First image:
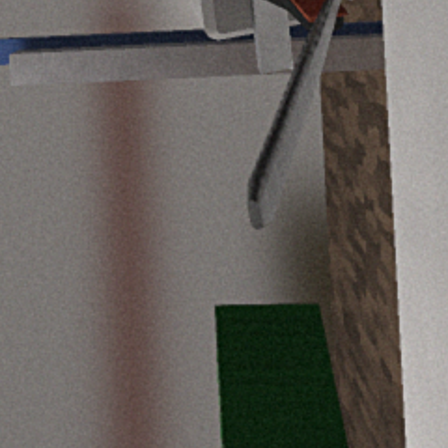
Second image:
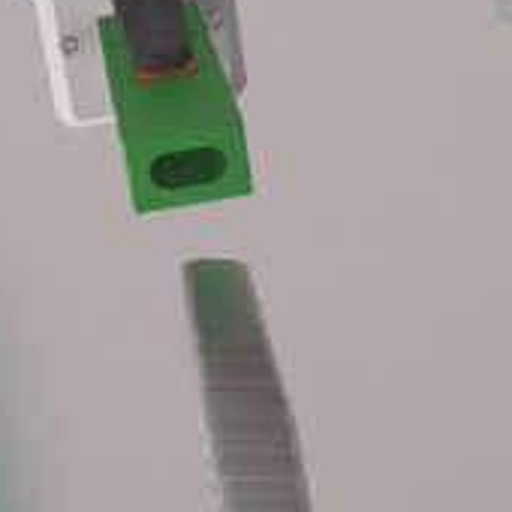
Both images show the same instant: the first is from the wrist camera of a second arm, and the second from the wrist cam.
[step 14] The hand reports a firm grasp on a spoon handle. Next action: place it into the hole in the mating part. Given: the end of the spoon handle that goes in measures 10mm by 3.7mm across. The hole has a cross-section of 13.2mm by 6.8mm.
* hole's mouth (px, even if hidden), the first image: (266, 355)
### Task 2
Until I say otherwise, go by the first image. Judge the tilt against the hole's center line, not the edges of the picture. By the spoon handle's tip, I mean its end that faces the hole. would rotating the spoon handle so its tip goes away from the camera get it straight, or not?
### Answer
yes
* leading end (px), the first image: (255, 215)
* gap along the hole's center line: 29.8 mm
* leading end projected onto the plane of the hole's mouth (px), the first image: (273, 358)
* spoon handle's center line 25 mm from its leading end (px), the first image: (282, 139)
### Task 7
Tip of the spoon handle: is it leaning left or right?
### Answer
Left.
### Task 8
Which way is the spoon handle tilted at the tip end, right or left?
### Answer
Left
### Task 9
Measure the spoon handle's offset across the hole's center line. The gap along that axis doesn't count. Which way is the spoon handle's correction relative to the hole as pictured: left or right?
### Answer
Left
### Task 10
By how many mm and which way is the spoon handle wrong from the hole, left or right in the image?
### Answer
1.0 mm right
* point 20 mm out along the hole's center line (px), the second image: (207, 234)
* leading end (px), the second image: (213, 266)
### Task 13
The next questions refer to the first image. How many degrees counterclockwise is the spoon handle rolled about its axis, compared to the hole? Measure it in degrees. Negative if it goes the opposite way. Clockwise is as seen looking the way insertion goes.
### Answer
-8.8
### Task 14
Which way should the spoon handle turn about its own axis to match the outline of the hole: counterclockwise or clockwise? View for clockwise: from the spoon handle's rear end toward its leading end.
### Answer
counterclockwise
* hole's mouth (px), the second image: (188, 168)
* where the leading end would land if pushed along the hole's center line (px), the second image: (184, 163)
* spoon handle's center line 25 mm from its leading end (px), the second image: (225, 322)
